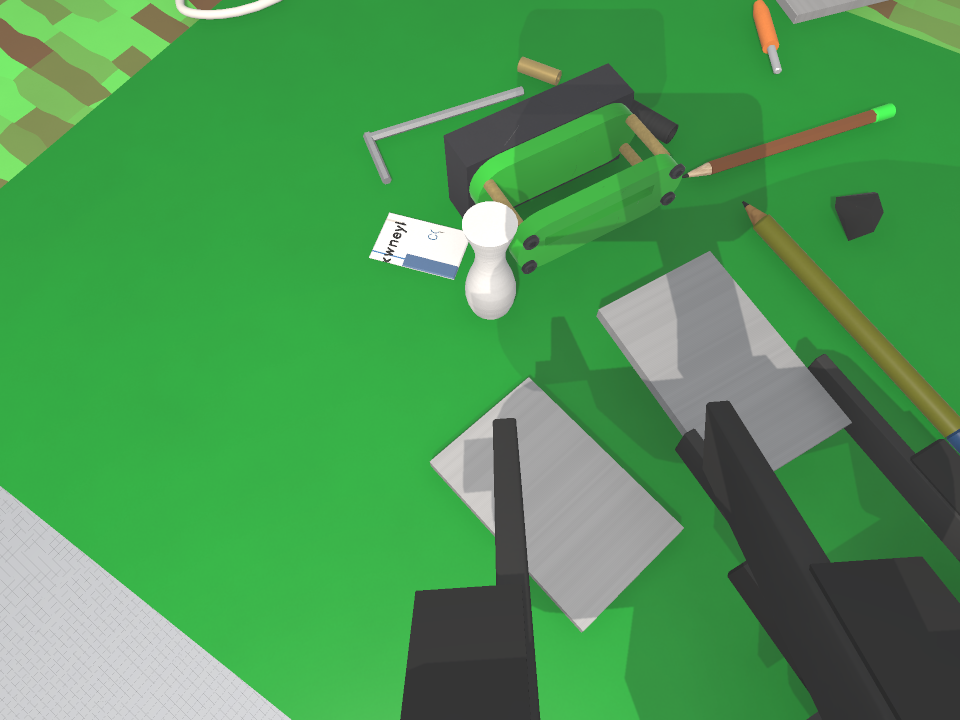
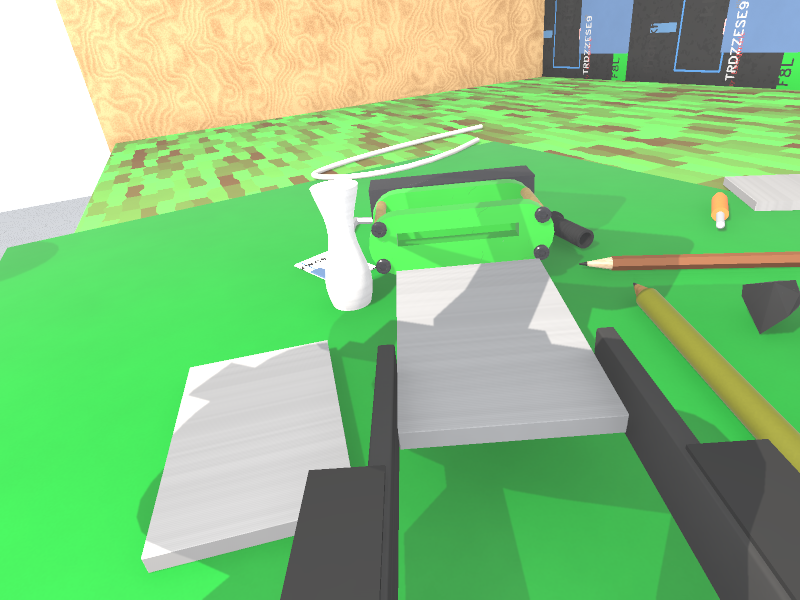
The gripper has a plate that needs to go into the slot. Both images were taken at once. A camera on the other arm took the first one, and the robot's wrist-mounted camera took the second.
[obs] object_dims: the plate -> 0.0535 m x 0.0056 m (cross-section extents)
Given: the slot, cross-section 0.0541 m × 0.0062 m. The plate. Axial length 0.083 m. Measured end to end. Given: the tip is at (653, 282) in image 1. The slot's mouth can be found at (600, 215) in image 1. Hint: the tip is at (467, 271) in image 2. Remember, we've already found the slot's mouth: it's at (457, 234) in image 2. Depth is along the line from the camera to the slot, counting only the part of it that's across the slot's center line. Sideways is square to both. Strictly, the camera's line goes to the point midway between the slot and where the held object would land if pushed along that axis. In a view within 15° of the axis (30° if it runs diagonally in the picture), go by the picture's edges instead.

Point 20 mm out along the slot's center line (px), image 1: (627, 249)
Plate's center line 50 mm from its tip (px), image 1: (732, 384)
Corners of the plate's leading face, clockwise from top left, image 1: (598, 309), (709, 250), (705, 258), (596, 316)
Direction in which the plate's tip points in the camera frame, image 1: [-0.50, -0.79, 0.35]
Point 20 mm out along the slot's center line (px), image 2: (462, 252)
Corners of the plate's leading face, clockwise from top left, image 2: (396, 271), (539, 258), (538, 271), (397, 283)
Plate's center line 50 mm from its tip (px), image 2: (489, 349)
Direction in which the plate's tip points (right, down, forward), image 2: [-0.01, -0.50, 0.86]
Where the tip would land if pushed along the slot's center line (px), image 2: (457, 234)
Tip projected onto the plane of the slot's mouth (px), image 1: (599, 215)
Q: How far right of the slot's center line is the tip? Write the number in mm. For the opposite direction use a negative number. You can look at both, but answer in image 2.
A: -0.2
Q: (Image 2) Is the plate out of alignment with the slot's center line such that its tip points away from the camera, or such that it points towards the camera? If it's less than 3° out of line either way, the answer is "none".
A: none
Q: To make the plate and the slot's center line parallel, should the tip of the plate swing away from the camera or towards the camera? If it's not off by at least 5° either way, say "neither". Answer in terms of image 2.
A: neither
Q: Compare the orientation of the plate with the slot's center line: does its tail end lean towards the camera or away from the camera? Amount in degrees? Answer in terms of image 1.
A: Away, 2°
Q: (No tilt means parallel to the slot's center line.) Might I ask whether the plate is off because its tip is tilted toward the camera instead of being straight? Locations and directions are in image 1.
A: Yes
